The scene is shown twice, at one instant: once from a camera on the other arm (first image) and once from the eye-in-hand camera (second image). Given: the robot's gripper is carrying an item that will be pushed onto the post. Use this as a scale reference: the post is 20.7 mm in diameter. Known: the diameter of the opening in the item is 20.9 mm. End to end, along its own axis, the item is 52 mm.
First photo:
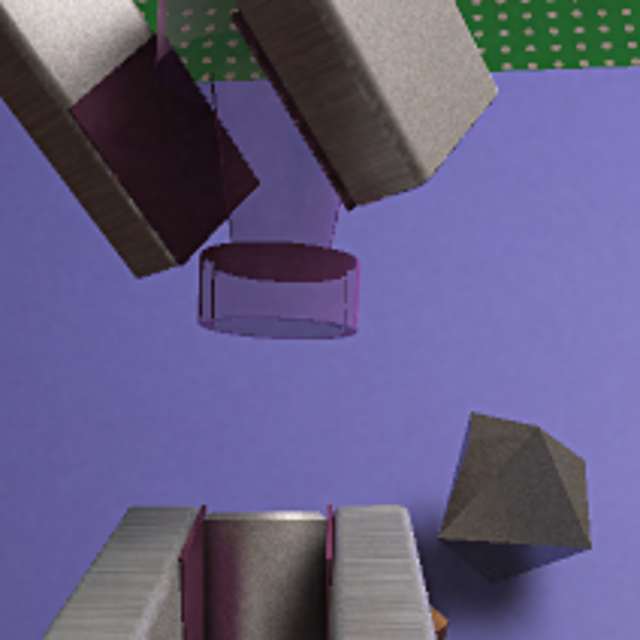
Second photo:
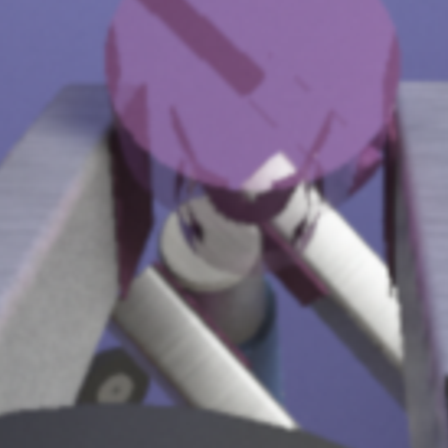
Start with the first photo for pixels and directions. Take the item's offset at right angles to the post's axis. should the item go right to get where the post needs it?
no
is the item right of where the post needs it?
yes
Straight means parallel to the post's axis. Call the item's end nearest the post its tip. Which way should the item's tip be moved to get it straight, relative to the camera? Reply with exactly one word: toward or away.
toward
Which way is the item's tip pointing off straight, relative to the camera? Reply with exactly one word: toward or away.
away
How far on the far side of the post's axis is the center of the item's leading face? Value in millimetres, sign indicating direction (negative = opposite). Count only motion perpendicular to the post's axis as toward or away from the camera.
-11.0
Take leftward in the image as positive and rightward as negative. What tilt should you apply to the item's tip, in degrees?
-2.6°
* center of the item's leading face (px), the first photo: (277, 329)
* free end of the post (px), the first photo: (265, 512)
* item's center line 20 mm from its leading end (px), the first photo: (283, 198)
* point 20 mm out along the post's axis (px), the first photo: (265, 392)
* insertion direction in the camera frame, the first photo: [0.00, 1.00, 0.04]
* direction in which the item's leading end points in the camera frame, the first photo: [-0.05, 1.00, 0.08]
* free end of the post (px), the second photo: (207, 239)
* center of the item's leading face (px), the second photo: (248, 210)
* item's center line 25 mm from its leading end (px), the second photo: (251, 145)
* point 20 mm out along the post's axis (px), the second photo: (199, 199)
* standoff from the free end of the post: 28.6 mm
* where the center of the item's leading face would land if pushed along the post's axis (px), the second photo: (255, 267)
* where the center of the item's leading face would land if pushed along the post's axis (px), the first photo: (278, 512)
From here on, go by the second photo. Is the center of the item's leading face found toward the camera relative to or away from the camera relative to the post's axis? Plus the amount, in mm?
7.4 mm toward
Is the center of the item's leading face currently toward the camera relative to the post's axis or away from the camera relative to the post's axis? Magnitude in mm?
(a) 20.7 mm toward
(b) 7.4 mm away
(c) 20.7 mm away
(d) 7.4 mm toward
d
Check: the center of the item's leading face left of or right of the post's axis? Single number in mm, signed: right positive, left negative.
+8.4
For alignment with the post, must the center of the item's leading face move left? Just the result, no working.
yes
